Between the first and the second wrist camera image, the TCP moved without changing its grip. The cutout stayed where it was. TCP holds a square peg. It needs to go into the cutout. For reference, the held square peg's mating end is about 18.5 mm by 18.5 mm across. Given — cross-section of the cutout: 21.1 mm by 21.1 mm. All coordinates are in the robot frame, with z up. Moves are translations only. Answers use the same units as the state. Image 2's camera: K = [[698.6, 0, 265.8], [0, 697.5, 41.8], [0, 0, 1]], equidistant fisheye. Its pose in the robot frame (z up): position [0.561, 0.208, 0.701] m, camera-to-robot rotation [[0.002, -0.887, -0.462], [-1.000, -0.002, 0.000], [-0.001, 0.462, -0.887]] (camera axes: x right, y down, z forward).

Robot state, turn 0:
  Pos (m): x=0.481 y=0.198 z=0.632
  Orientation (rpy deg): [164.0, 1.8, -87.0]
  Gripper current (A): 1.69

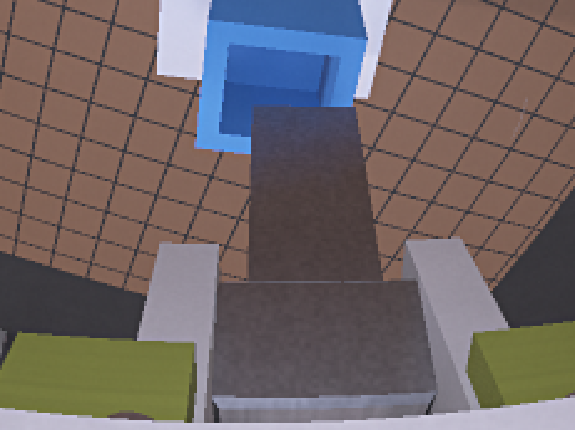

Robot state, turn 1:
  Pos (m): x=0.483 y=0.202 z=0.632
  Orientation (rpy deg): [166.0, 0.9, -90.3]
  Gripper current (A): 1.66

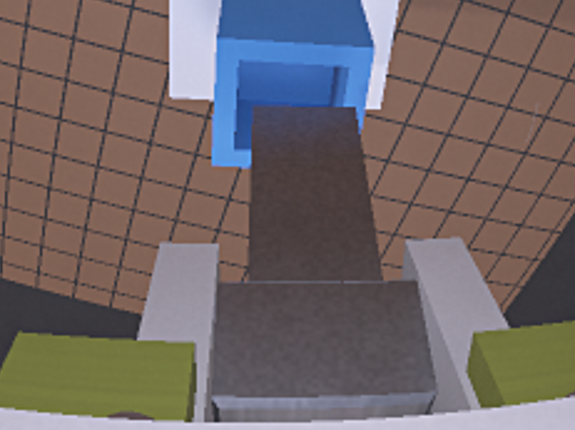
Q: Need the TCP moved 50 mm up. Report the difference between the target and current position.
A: x=0.000 y=0.000 z=0.050
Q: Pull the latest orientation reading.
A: [166.0, 0.9, -90.3]
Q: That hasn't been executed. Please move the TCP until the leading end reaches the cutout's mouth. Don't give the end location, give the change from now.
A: x=0.002 y=0.002 z=-0.010
